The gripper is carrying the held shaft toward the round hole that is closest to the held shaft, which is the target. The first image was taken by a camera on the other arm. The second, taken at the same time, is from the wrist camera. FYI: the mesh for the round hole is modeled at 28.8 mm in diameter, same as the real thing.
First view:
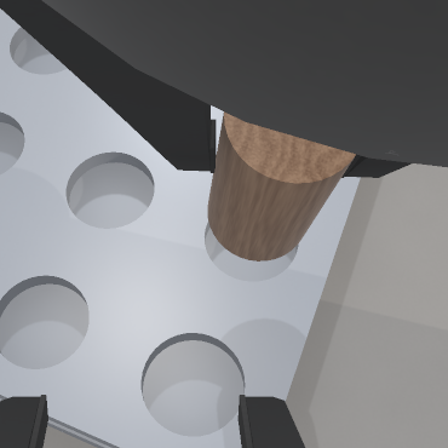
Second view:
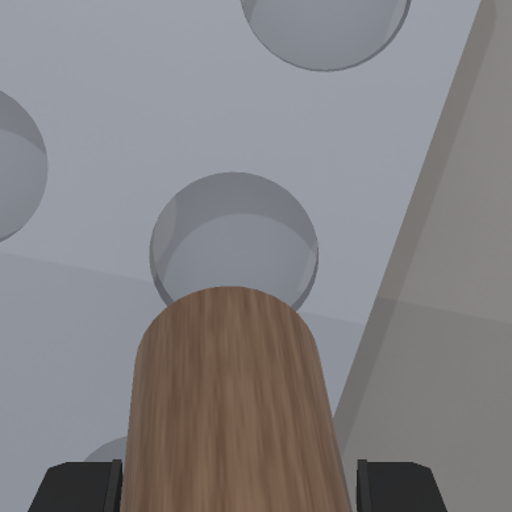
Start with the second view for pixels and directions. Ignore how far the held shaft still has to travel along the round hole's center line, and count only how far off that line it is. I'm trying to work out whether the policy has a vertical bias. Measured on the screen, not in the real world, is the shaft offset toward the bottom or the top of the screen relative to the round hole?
Bottom
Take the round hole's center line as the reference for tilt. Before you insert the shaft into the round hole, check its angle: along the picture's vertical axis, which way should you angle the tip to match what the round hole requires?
Down
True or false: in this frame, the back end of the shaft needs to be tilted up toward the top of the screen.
True
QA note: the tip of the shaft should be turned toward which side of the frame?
Right
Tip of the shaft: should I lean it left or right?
Right.
